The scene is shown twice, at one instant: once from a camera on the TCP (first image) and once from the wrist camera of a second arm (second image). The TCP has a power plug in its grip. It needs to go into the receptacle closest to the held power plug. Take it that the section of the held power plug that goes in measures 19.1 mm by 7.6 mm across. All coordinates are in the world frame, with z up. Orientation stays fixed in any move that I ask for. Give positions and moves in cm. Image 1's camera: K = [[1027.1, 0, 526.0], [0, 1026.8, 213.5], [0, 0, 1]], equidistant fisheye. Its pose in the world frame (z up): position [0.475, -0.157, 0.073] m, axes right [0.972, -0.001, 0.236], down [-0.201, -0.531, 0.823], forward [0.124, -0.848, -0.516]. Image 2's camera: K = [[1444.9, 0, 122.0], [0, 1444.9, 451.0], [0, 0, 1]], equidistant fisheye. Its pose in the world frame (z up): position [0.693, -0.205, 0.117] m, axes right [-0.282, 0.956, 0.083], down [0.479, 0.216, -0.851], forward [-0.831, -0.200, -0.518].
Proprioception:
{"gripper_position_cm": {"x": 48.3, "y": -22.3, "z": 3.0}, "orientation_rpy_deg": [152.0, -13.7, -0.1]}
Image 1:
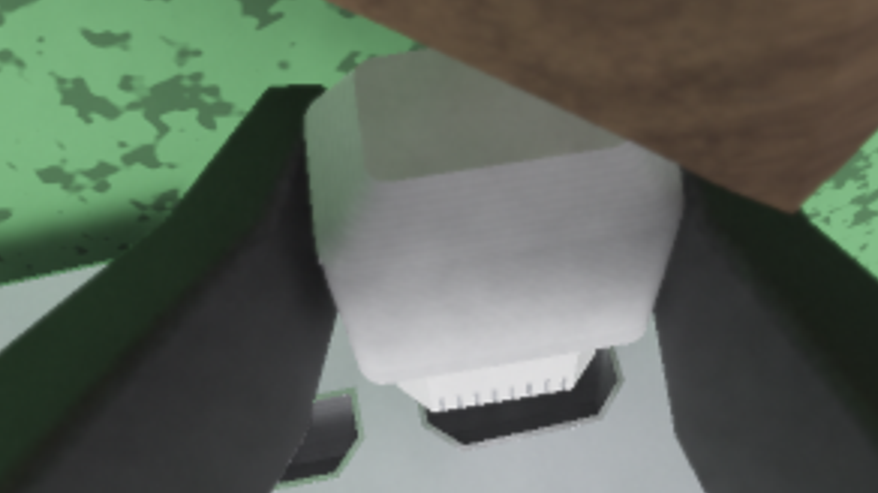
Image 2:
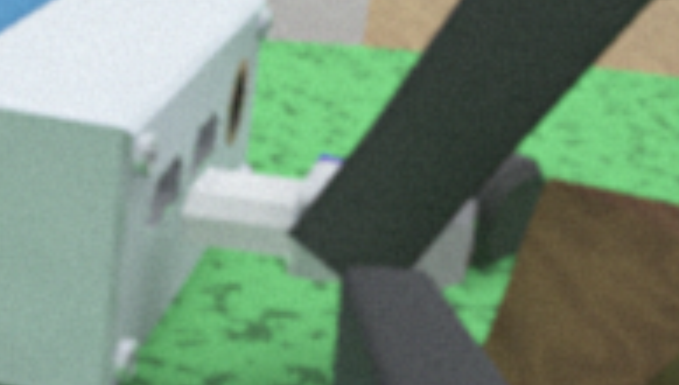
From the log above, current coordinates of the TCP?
{"x": 48.3, "y": -22.3, "z": 3.0}
